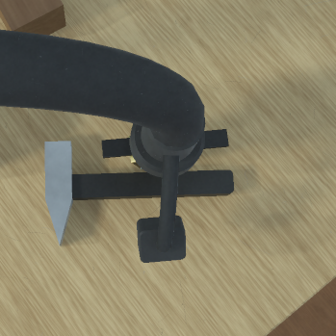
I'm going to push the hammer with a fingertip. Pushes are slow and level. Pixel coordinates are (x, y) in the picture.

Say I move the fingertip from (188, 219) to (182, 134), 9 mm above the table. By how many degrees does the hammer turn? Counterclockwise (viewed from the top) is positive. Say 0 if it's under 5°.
33
